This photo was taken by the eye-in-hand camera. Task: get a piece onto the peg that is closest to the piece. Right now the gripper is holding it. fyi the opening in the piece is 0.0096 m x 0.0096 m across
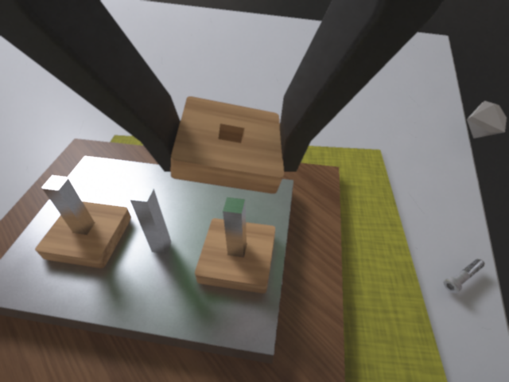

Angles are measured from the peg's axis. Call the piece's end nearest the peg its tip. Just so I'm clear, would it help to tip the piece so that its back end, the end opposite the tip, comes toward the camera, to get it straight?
No

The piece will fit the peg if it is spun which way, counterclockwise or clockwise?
clockwise

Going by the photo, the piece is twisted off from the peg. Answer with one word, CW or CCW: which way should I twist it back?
CW

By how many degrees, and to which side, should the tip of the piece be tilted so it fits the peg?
12.4° to the right

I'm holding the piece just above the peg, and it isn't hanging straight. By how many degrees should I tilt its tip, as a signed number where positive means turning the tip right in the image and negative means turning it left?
12.4°

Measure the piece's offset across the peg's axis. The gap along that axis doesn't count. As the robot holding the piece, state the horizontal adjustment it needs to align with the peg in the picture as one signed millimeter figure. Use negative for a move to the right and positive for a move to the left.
-1 mm

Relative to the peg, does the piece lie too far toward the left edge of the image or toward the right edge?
It lies too far toward the left edge.

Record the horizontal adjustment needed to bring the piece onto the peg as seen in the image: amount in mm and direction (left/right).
1 mm right
